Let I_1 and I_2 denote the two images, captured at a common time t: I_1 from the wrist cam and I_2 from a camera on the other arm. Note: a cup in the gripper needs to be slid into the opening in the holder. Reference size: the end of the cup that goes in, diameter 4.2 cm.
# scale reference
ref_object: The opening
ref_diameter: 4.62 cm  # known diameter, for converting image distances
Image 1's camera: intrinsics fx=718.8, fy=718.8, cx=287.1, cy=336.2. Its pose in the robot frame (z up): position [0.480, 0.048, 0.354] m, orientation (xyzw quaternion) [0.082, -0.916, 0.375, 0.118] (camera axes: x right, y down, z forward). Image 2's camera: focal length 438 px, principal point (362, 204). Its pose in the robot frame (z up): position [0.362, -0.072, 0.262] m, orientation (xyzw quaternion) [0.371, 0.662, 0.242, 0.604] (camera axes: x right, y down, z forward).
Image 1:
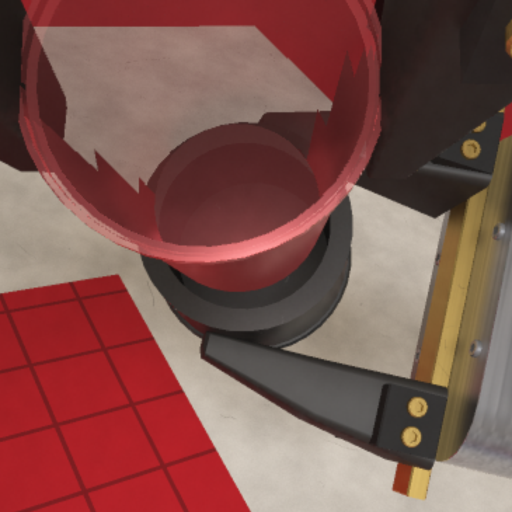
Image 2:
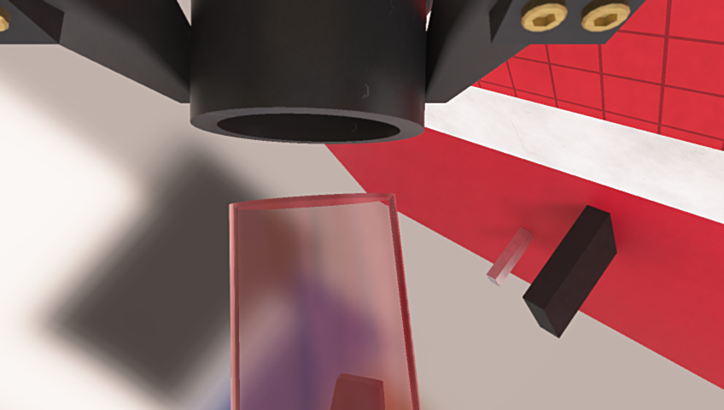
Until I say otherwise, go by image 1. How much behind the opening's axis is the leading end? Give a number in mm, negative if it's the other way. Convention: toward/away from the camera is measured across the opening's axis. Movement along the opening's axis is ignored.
-1
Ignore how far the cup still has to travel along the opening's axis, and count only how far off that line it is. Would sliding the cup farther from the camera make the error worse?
No
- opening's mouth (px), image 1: (244, 224)
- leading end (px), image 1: (237, 205)
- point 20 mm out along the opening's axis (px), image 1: (237, 198)
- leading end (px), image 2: (313, 200)
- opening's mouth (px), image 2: (310, 130)
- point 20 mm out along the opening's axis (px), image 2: (309, 208)
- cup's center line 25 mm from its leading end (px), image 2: (320, 297)
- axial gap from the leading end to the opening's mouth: 18 mm
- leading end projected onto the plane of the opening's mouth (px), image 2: (314, 130)
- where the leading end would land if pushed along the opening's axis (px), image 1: (244, 228)
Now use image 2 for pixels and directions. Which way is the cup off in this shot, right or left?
It's off to the right.
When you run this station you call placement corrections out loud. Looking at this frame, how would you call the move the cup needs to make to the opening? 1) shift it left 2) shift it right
1
